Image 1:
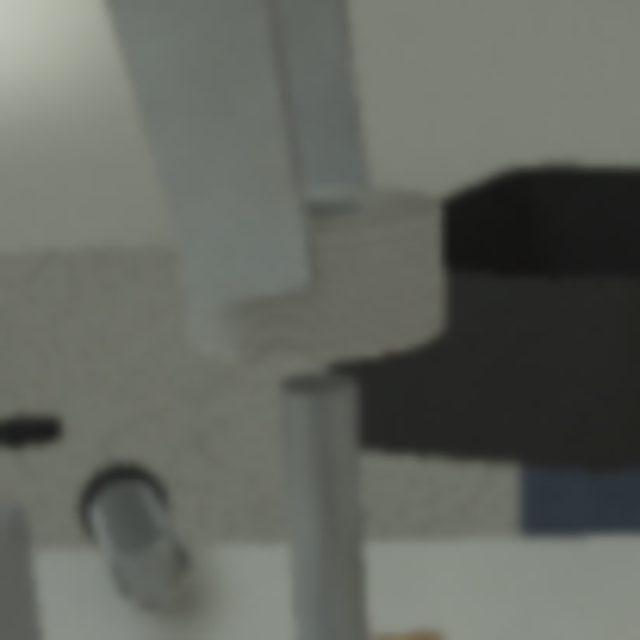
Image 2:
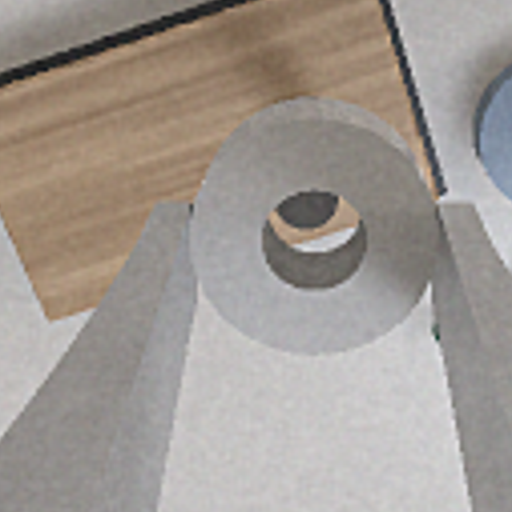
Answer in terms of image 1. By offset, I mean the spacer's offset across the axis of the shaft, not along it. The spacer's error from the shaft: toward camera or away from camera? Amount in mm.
Toward camera, 1 mm.

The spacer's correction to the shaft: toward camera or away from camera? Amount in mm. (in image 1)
Away from camera, 1 mm.
